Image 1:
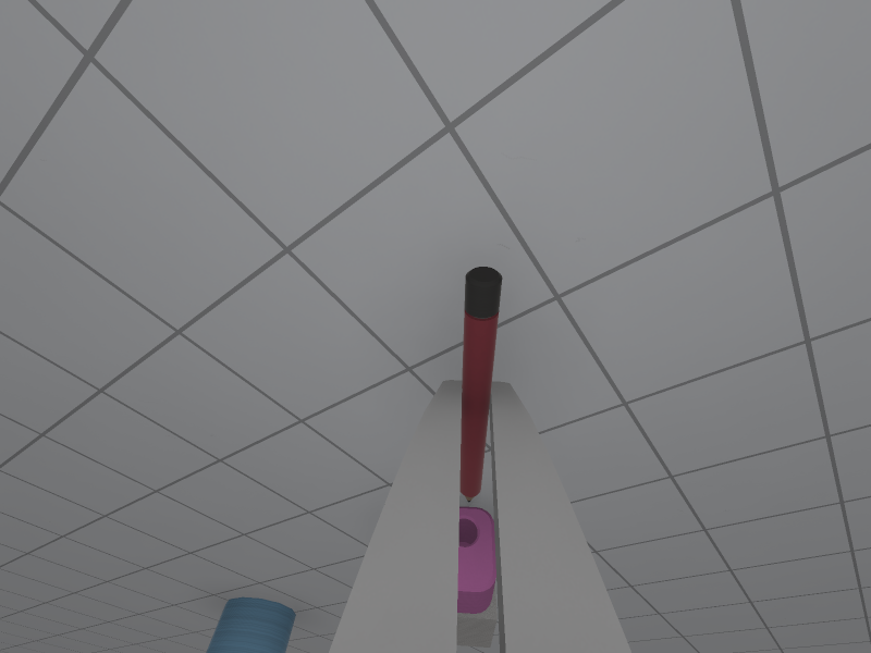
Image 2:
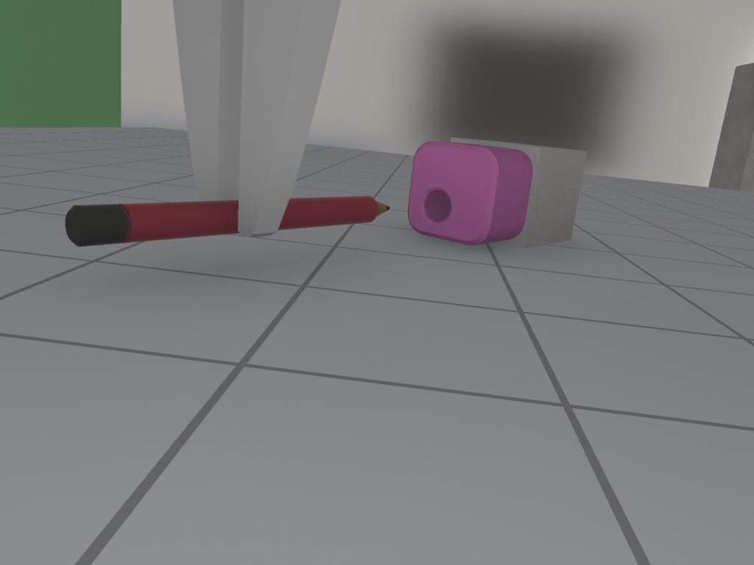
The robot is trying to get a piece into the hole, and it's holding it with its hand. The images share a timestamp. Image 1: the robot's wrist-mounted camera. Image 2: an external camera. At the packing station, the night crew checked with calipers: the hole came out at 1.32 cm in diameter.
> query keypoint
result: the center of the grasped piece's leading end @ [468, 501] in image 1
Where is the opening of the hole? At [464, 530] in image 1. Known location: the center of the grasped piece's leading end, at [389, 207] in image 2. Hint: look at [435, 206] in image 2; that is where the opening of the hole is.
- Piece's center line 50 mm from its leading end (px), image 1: [473, 433]
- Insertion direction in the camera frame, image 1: [0.01, 0.78, 0.63]
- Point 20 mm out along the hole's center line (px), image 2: [406, 207]
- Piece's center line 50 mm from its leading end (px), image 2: [290, 213]
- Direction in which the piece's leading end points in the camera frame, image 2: [0.63, -0.13, 0.77]
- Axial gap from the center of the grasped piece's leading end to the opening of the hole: 0.0294 m
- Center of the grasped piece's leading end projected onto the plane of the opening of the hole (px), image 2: [433, 205]
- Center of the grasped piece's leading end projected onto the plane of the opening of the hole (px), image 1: [466, 531]

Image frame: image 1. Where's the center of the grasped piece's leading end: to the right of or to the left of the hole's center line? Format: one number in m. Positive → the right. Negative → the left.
0.0012

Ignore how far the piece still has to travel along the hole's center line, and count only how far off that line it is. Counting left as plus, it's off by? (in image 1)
-1.2 mm

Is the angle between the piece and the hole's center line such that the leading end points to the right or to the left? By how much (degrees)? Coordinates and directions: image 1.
0°

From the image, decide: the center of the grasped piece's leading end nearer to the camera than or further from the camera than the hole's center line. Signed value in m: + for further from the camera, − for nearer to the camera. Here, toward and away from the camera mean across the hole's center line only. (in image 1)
-0.0001
